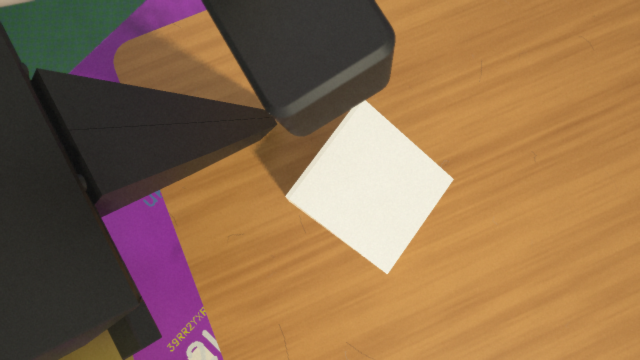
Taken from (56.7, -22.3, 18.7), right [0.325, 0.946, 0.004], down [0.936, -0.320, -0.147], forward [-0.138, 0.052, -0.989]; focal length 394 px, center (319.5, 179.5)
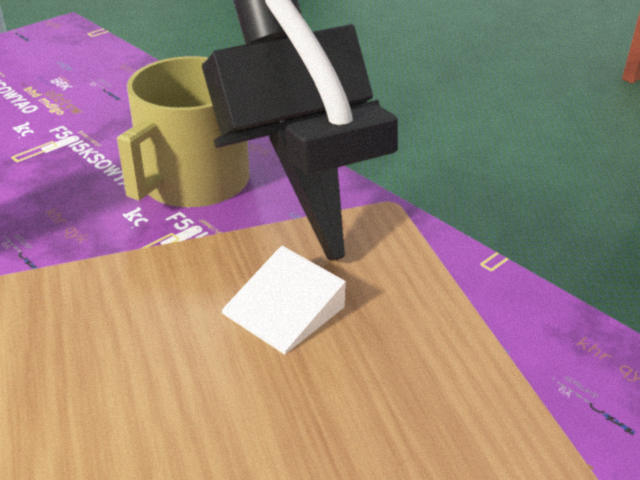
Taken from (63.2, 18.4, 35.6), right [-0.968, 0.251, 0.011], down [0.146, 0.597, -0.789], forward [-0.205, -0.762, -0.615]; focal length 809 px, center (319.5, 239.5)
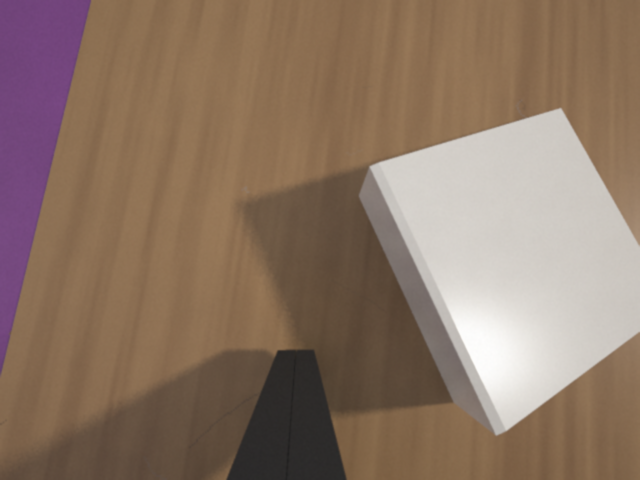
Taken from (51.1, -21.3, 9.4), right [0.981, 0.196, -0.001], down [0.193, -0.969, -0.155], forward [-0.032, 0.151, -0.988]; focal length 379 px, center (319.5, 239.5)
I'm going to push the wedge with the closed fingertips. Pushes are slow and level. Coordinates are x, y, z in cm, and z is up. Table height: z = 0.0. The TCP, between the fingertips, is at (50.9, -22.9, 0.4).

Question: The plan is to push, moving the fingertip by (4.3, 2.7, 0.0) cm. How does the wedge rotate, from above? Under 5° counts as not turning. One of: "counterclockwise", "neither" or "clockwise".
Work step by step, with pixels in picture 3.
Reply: The push goes from (297, 367) to (499, 288).
In picture 3, it goes mostly right.
The center of mass is at (495, 257). Projected to the push's height, it's at (488, 259).
The push's line passes below the center of mass.
Pushing right, below the center of mass, turns it counterclockwise.
Answer: counterclockwise

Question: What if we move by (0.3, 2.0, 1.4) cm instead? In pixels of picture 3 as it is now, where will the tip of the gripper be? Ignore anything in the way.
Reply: (327, 280)

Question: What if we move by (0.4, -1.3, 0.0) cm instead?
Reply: (301, 429)

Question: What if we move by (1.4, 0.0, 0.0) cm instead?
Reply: (358, 380)

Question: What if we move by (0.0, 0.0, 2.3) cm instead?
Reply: (289, 391)
